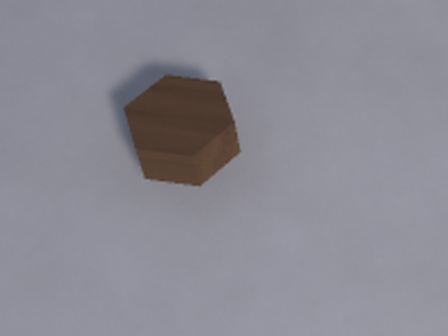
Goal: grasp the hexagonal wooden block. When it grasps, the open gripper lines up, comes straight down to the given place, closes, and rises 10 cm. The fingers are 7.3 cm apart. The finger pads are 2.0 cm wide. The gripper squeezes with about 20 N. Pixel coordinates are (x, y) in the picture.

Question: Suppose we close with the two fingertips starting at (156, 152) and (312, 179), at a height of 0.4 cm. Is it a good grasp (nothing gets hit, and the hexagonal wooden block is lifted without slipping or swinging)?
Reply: No
